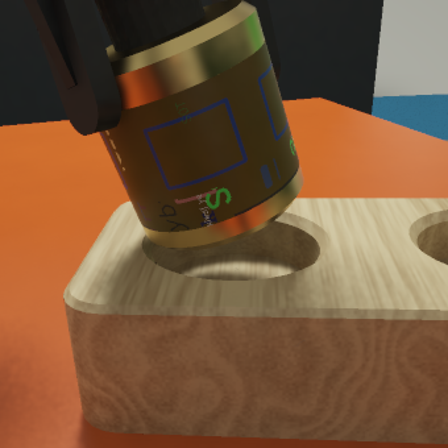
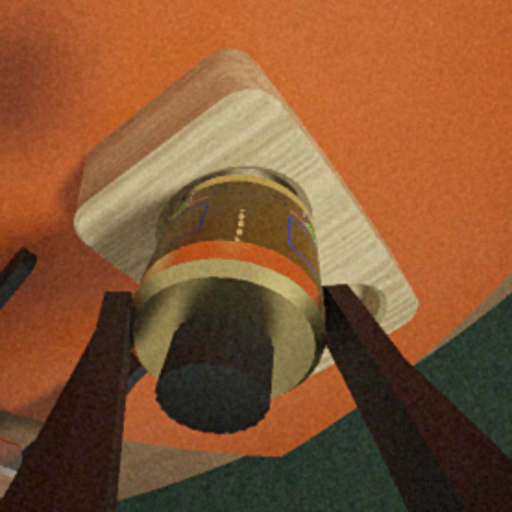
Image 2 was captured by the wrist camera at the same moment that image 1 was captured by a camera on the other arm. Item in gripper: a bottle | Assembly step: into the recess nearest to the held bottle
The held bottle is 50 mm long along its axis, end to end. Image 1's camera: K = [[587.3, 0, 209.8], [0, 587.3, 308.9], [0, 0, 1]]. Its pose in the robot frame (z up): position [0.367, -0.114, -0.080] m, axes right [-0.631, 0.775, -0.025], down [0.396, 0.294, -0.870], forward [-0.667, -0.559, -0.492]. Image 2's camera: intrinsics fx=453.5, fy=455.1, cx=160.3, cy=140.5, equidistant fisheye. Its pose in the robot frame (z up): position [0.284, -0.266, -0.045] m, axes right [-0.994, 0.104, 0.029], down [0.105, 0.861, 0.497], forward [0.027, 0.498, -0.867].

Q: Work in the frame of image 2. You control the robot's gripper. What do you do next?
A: Swing the bottle's back end 12 deg right and 14 deg away from the camera, pivoting on its leading end. Shift the bottle 1.0 mm left and 2.9 mm away from the camera. Then push it straight in.
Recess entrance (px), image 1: [235, 238]
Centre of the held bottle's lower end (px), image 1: [225, 210]
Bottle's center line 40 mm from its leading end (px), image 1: [155, 21]
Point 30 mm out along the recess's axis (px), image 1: [234, 96]
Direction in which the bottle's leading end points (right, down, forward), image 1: [0.34, 0.79, 0.52]
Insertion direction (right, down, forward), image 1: [0.02, 0.87, 0.49]
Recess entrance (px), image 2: [235, 233]
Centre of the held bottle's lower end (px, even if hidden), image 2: [241, 239]
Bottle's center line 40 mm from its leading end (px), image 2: [220, 358]
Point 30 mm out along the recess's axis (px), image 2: [257, 326]
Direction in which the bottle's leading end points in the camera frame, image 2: [0.24, -0.32, 0.92]
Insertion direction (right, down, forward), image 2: [-0.03, -0.50, 0.87]
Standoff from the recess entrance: 5.8 mm
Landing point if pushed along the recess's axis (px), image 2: [237, 224]
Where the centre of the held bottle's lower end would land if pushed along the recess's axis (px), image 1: [225, 234]
